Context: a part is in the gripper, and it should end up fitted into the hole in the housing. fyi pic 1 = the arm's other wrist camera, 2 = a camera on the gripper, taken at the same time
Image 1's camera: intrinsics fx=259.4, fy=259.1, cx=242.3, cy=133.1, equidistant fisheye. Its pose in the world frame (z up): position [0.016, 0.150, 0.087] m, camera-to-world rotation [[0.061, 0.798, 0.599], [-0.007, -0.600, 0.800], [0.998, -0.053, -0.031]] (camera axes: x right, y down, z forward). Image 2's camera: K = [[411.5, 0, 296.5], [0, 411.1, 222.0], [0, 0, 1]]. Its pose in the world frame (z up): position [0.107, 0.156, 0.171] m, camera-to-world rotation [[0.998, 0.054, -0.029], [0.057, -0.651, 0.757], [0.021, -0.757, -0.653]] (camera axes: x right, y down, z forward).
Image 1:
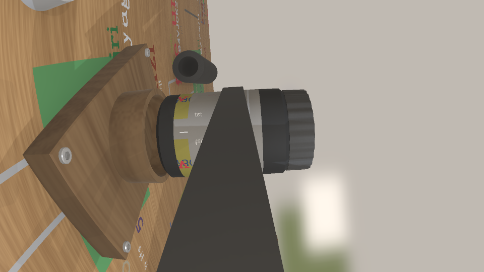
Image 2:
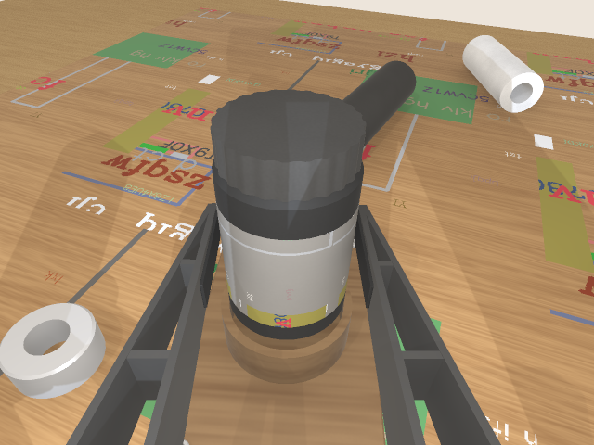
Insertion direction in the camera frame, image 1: [-1.00, 0.05, 0.03]
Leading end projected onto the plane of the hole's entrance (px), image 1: (160, 137)
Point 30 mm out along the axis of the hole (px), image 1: (212, 132)
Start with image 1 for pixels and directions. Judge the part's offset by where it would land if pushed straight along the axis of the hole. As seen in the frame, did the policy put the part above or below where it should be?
Below
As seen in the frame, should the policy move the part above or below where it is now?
Above
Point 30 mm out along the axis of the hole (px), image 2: (287, 247)
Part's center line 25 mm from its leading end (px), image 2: (287, 248)
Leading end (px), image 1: (169, 136)
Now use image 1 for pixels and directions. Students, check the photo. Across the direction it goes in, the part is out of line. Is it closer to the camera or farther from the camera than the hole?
Closer
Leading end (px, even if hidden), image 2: (287, 293)
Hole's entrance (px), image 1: (160, 135)
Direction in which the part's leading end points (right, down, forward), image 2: [-0.02, 0.76, 0.65]
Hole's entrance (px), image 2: (286, 299)
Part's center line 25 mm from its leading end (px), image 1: (213, 134)
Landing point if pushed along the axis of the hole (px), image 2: (286, 301)
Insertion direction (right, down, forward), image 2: [-0.02, 0.76, 0.65]
